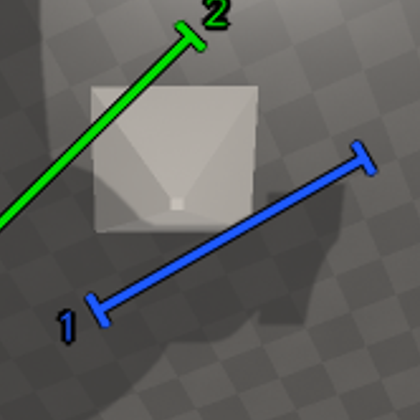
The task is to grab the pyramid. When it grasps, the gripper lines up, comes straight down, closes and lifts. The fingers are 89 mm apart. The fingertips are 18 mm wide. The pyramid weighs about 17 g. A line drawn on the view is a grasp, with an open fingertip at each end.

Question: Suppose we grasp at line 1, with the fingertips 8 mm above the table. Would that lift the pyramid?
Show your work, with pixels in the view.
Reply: Open fingertips: [97, 310] and [364, 158]
Way in: clear.
The fingers overlap it by 5 mm from their tips.
They meet a corner or a slope.
That's too steep for friction to hold.
Answer: No
